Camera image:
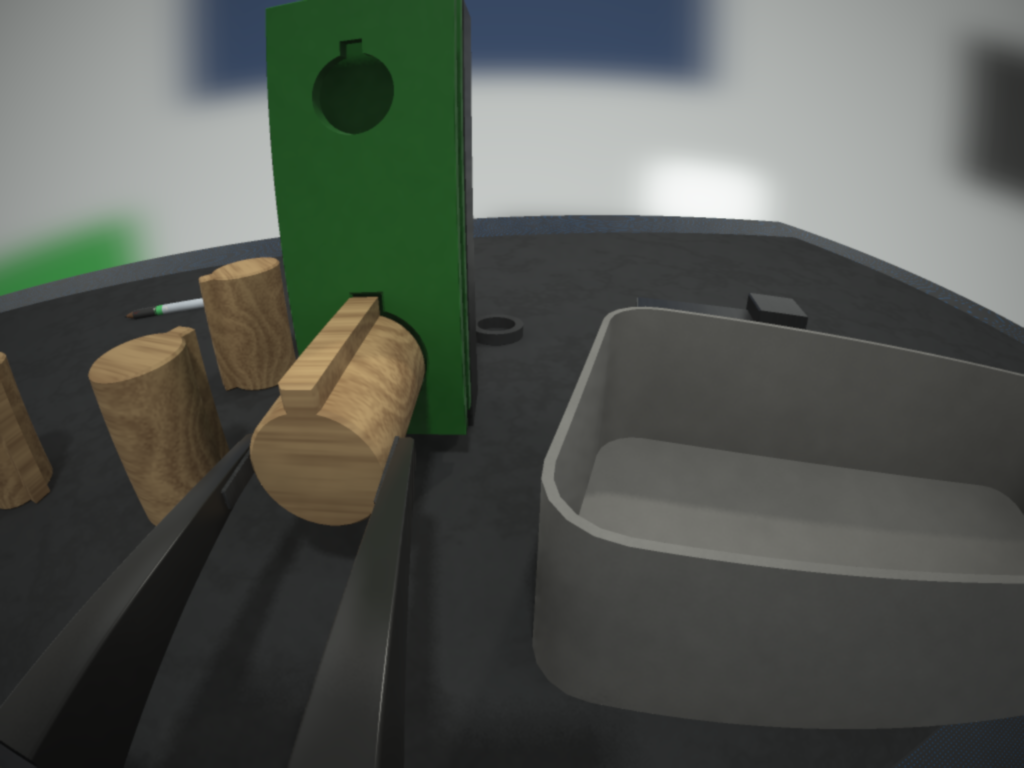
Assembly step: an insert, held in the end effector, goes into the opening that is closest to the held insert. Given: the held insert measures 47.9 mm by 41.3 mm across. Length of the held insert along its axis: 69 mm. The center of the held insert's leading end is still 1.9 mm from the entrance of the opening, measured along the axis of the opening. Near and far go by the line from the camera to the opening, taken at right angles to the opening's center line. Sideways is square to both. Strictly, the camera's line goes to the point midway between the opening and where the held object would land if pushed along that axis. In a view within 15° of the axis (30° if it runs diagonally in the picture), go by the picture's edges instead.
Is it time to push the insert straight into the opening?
Yes. It's lined up and straight, so push it straight in.
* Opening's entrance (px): [374, 362]
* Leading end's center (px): [372, 363]
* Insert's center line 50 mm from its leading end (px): [334, 435]
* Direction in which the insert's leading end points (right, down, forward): [0.00, -0.47, 0.88]
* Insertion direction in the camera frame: [0.01, -0.47, 0.88]
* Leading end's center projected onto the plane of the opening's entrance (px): [373, 361]
